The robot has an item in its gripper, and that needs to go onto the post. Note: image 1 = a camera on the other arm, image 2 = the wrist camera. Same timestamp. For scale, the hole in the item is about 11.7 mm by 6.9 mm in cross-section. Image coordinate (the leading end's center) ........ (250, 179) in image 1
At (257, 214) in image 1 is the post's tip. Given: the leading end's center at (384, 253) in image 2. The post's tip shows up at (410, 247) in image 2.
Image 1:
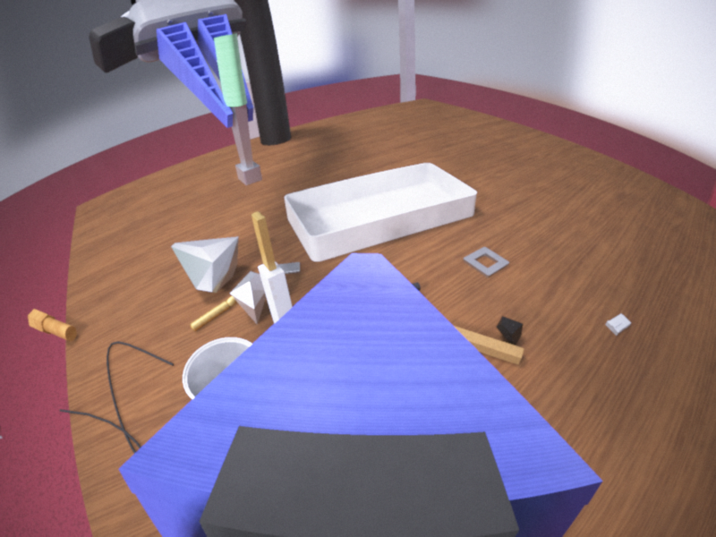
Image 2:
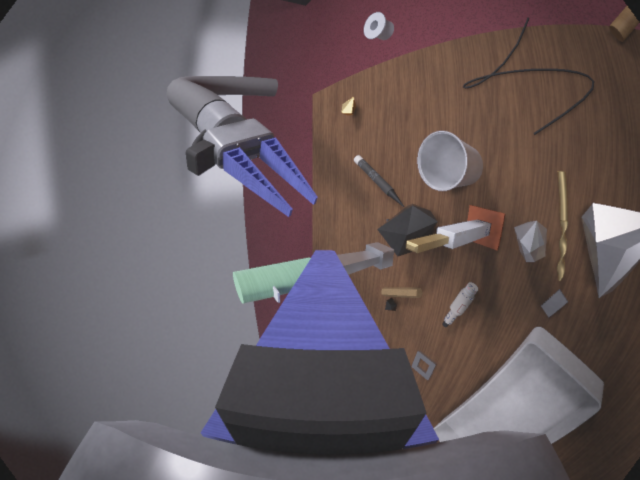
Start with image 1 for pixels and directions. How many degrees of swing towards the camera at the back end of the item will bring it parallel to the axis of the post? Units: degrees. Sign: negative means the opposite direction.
0
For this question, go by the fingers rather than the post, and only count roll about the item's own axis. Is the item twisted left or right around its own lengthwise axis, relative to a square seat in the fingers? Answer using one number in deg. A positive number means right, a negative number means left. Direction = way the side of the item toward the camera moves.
0
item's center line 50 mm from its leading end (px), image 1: (236, 107)
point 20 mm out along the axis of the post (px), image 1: (252, 188)
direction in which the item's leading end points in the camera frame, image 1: [0.05, 0.78, 0.62]
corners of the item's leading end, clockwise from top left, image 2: (377, 241), (394, 249), (392, 266), (375, 257)
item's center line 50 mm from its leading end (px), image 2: (319, 269)
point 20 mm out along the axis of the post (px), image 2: (392, 252)
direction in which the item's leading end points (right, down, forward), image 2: [0.87, -0.14, 0.47]
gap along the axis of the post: 27.3 mm
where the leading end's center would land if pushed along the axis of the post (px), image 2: (410, 247)
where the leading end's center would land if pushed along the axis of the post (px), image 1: (257, 214)
